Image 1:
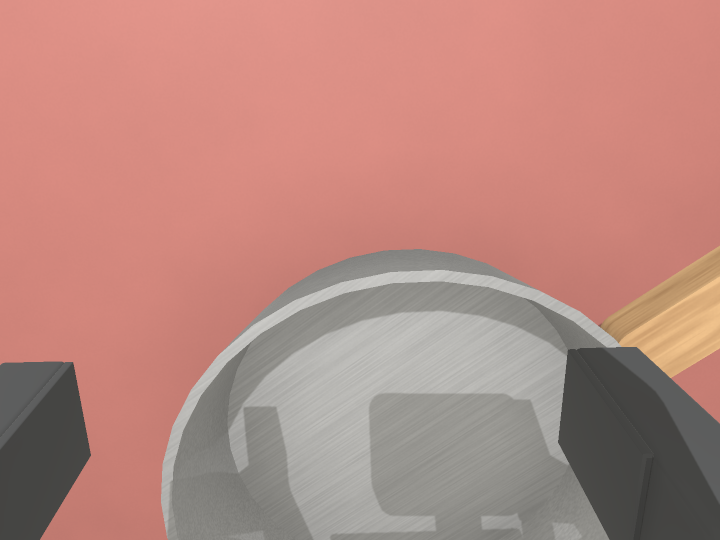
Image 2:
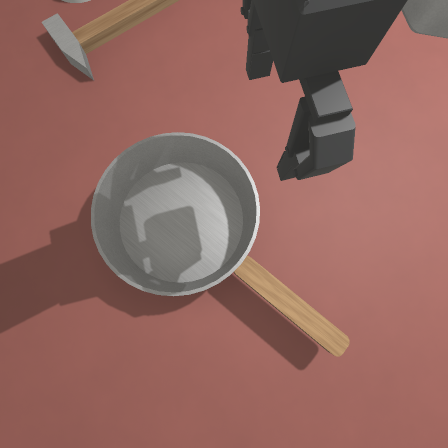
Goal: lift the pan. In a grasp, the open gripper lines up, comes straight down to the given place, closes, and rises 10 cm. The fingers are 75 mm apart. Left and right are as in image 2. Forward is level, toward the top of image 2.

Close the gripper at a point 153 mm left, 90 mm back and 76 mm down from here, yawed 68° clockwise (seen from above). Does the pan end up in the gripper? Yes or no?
No
